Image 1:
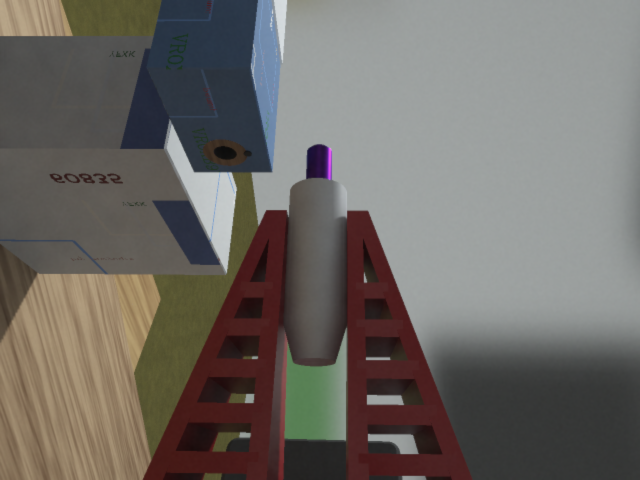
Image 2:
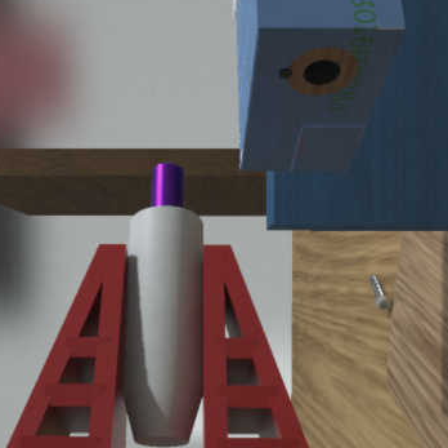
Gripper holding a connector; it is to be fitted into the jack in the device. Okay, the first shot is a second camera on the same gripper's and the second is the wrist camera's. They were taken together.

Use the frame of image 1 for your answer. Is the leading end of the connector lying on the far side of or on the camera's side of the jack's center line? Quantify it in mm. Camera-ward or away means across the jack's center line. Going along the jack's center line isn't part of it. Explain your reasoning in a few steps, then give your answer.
Image 1: leading end at (319, 149), jack at (225, 153)
Image 2: leading end at (168, 168), jack at (321, 72)
Let g be the gap along the axis, d the offset away from image 1's camera, and s the offset to the right in image 1
s ≈ 21.7 mm
In image 1 it looks -4.0 mm out along the axis: 0.82 g + 0.57 d - 0.06 s = -4.0
In image 2 it looks 11.5 mm out along the axis: 0.77 g - 0.59 d - 0.25 s = 11.5
Solving: g = 8.7 mm, d = -17.3 mm
So: 17.3 mm to the camera's side

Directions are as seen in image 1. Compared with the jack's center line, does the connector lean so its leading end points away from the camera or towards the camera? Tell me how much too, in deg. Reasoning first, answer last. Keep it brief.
If it were straight, the connector would be seen about 53° from end-on
It's seen about 55° from end-on
Its back end leans 55 - 53 = 2° away from the camera, so its leading end points towards the camera
So: 2 degrees towards

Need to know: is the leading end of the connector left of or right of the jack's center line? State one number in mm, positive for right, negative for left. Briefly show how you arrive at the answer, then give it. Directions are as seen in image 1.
Leading end at (319, 149), jack at (225, 153)
Gap along the axis ≈ 8.8 mm
Pushed straight in, it lands at (320, 117)
Its miss has a component of 91.8 px right
Scale that way ≈ 4.23 px/mm
Offset = 91.8 / 4.23 = 21.7 mm
So: +21.7

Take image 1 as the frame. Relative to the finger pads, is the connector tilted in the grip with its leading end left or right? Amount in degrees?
0 degrees

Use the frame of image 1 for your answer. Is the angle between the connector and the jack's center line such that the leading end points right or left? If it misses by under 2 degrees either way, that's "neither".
neither
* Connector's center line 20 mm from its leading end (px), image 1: (317, 231)
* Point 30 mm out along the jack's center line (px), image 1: (211, 262)
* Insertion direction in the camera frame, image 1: [0.01, -0.90, 0.43]
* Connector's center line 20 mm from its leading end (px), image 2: (165, 274)
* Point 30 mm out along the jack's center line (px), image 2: (336, 245)
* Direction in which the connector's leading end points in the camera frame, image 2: [0.01, -0.91, 0.41]
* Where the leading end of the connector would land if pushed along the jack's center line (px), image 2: (169, 125)
